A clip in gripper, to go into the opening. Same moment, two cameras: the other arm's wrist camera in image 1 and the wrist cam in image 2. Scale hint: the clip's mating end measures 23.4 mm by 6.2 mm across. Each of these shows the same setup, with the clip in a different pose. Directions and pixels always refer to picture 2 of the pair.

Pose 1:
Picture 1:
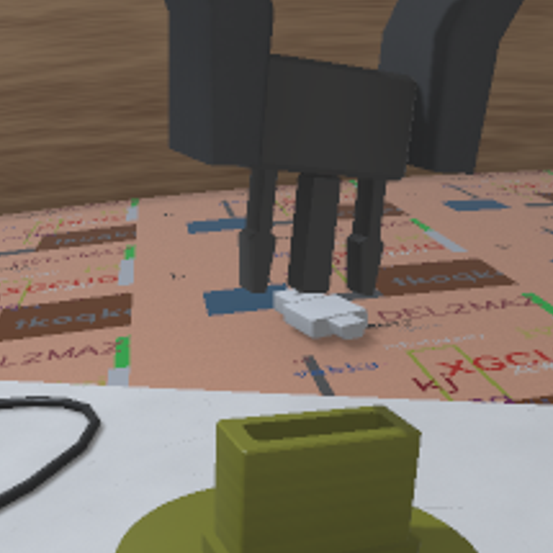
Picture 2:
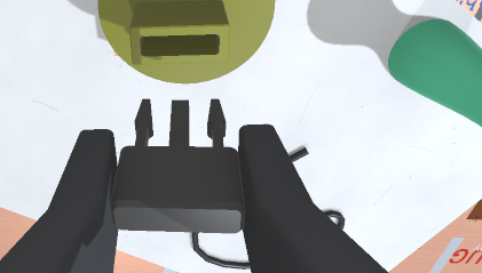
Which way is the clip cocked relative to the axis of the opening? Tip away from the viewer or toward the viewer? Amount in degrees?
Toward, 3°

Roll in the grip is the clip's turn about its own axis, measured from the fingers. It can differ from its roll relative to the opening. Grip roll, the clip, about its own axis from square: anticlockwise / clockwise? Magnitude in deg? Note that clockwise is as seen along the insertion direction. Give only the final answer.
0°

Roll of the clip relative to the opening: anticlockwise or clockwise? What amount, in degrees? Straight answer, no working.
0°

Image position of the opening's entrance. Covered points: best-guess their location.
(179, 45)

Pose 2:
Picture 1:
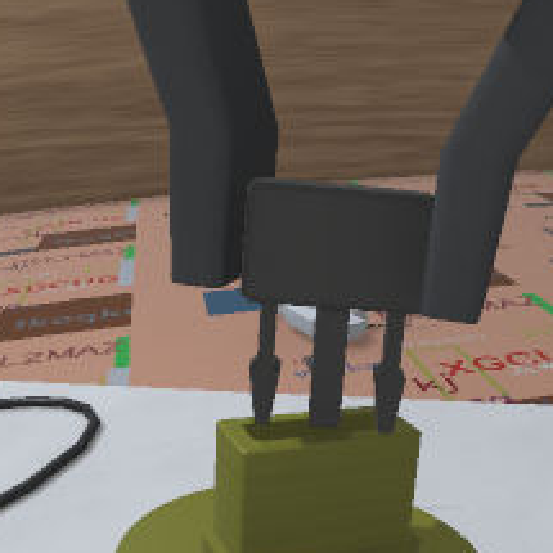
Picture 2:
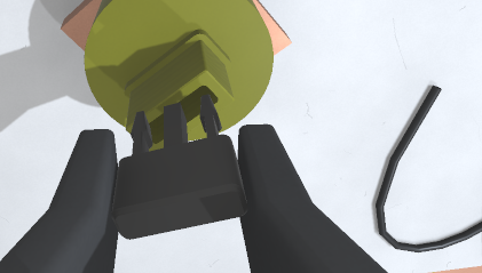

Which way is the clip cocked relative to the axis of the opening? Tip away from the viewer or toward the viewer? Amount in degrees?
0°

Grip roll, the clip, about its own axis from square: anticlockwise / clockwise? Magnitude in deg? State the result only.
Anticlockwise, 15°

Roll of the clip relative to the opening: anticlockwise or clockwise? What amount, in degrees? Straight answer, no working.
Clockwise, 24°

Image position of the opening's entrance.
(178, 115)
